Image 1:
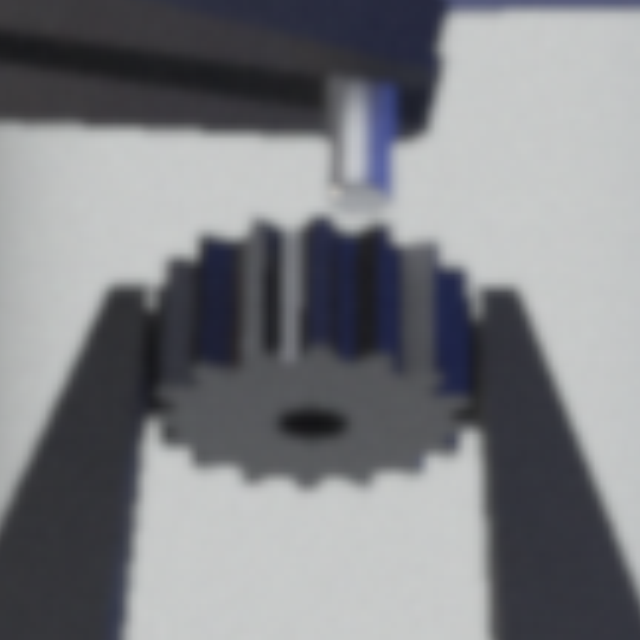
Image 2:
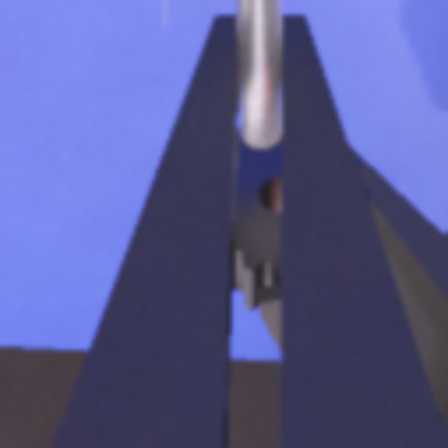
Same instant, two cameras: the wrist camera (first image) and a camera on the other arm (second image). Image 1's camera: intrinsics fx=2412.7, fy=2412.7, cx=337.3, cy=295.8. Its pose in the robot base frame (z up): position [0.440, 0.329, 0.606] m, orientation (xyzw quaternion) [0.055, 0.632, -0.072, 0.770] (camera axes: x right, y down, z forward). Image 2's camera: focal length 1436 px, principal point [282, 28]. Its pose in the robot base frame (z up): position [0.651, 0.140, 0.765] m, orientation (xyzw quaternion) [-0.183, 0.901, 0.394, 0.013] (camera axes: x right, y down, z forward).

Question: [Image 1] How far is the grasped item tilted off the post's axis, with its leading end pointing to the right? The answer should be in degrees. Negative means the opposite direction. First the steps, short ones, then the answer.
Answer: Leading end at [314, 294]
10 mm back along its center line: [312, 410]
If it were straight, that would be at [312, 410]
The difference has a component of 0.0 px to the right
At about 13.22 px/mm, that's 0.0 / 13.22 = 0.0 mm
Its rear end leans asin(0.0 / 10) = 0° that way
Answer: 0

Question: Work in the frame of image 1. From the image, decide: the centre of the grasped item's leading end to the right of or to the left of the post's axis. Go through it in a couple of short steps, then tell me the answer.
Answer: Leading end at [314, 294], post at [360, 202]
Gap along the axis ≈ 9.7 mm
Pushed straight on, it lands at [316, 187]
Its miss has a component of 44.8 px to the left
Scale that way ≈ 12.5 px/mm
Offset = 44.8 / 12.5 = 3.6 mm
Answer: left

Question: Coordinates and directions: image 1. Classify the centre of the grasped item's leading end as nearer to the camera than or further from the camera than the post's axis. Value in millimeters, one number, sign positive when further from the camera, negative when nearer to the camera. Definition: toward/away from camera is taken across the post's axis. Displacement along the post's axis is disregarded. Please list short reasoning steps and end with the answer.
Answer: Image 1: leading end at [314, 294], post at [360, 202]
Image 2: leading end at [279, 194], post at [261, 132]
Let g be the gap along the axis, d the offset away from image 1's camera, and s the offset to the right in image 1
s ≈ -3.6 mm
In image 1 it looks 7.1 mm out along the axis: 0.86 g + 0.52 d + 0.01 s = 7.1
In image 2 it looks 2.2 mm across the axis (right is positive): -1.0 d + 0.02 s = 2.2
Solving: g = 9.7 mm, d = -2.3 mm
Answer: -2.3
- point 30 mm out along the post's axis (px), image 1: [358, 548]
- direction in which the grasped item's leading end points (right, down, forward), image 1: [0.01, -0.88, 0.48]
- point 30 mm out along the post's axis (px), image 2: [263, 247]
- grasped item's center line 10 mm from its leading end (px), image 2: [279, 232]
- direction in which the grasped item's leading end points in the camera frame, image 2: [0.00, -0.63, -0.78]
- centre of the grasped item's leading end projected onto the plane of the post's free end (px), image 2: [279, 154]

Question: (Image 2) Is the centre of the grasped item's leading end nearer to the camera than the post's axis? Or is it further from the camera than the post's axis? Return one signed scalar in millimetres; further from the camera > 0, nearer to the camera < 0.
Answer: -3.6

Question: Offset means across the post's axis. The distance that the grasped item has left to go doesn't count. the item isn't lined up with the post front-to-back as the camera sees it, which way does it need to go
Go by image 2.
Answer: back, away from the camera
